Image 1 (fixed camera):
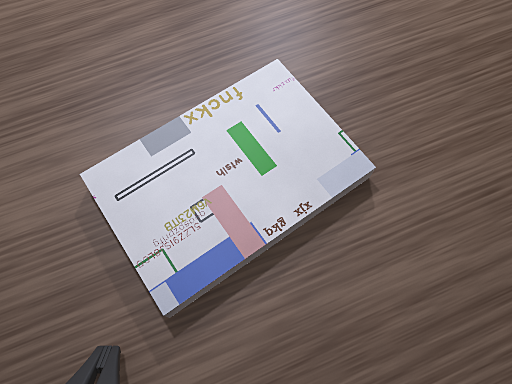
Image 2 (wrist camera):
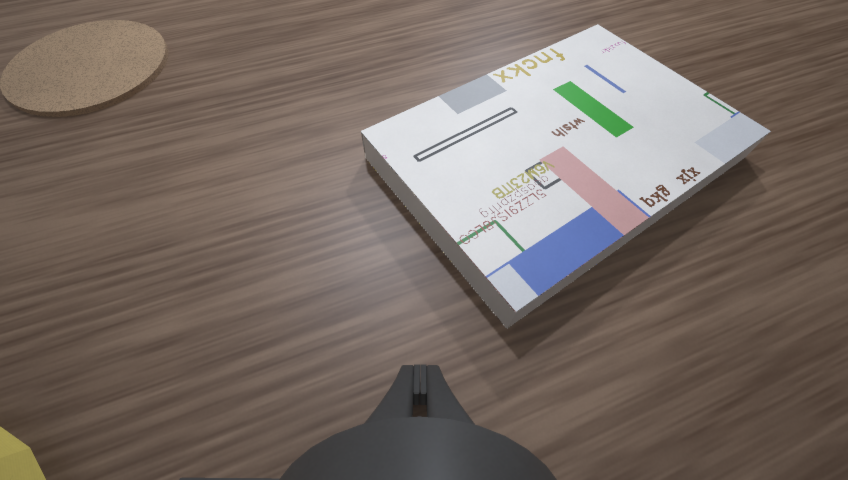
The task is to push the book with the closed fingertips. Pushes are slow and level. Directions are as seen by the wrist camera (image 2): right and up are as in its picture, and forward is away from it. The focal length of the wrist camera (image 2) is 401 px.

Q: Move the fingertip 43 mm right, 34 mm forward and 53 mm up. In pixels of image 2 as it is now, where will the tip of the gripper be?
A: [507, 239]

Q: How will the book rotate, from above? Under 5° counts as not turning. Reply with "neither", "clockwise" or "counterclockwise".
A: neither

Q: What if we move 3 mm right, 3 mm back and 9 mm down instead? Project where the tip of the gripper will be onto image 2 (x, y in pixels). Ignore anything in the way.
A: [427, 395]

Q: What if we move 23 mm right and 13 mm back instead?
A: [480, 381]

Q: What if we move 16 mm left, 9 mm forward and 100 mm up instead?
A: [382, 132]

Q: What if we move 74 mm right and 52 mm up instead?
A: [600, 242]
